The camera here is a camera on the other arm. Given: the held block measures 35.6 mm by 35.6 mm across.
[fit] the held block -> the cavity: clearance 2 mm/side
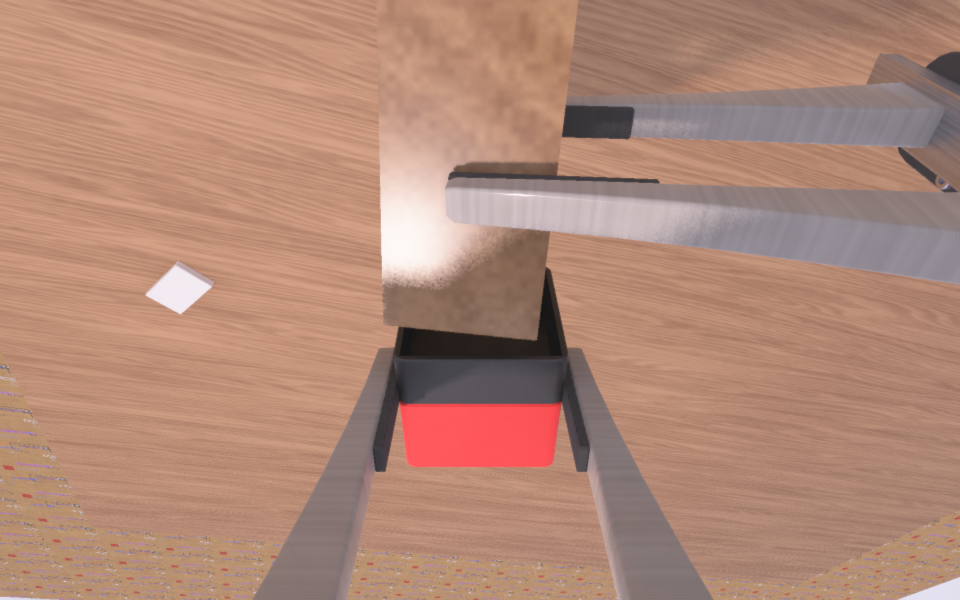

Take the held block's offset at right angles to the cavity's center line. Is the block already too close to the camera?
Yes

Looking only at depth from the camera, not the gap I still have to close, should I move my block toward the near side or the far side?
Toward the far side.

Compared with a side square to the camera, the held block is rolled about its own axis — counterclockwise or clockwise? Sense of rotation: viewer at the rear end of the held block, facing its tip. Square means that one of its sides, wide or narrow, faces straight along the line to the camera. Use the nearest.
Clockwise

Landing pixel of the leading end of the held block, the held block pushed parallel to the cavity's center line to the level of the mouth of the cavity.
x=468, y=316

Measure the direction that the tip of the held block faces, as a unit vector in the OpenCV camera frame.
[-0.06, 0.90, 0.43]

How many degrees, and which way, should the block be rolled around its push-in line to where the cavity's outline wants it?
6.5° counterclockwise.

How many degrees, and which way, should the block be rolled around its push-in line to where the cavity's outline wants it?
6.5° counterclockwise.

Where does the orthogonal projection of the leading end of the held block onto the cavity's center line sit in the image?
x=480, y=291

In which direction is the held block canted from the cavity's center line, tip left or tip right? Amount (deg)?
Left, 3.4°

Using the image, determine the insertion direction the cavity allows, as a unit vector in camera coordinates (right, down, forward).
[0.00, 0.81, 0.59]

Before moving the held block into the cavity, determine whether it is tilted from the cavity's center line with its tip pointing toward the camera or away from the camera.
Toward

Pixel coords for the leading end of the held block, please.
x=468, y=301

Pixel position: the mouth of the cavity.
x=480, y=306

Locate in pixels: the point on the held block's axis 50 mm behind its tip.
x=480, y=95

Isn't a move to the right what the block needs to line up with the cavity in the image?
Yes

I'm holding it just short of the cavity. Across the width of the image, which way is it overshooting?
To the left.
